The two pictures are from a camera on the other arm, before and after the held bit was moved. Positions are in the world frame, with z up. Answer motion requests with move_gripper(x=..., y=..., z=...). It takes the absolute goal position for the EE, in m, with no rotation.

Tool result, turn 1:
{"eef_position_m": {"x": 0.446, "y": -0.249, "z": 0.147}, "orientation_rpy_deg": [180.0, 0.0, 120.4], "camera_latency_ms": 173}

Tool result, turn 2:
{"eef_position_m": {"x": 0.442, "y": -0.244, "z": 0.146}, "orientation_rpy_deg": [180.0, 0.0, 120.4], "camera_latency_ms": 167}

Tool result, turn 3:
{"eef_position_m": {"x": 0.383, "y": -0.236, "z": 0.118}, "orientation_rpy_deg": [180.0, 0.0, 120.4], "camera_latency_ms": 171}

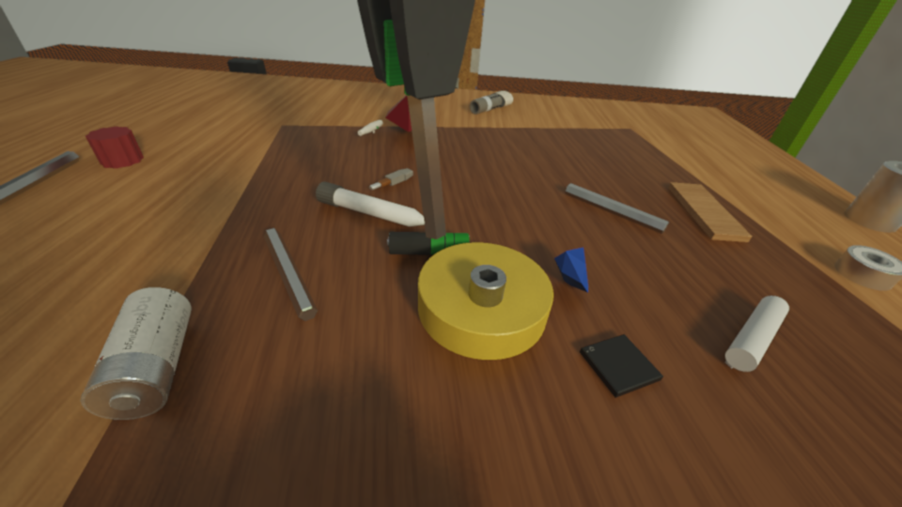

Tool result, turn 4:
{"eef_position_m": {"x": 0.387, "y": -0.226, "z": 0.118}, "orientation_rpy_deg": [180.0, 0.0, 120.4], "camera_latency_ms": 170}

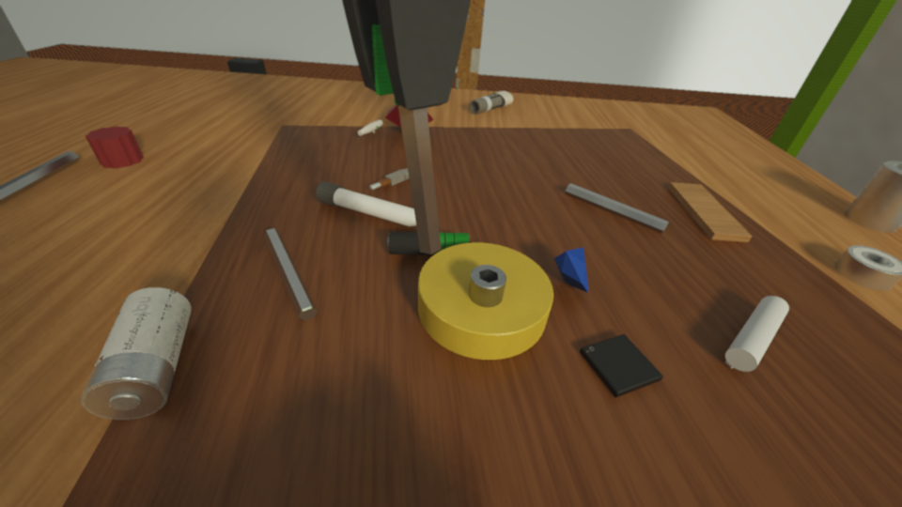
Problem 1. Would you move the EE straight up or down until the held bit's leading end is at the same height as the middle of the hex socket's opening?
move_gripper(x=0.387, y=-0.226, z=0.091)
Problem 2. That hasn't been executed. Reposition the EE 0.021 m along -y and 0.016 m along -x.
move_gripper(x=0.371, y=-0.247, z=0.118)
